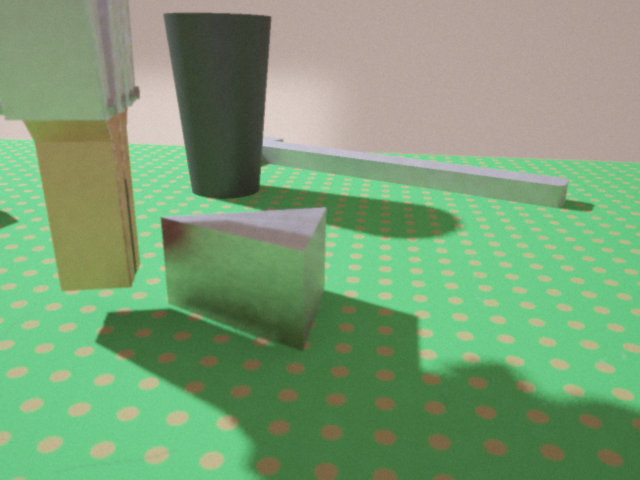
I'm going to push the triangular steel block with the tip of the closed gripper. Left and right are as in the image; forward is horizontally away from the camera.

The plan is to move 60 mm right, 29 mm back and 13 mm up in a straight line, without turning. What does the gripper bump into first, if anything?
The triangular steel block
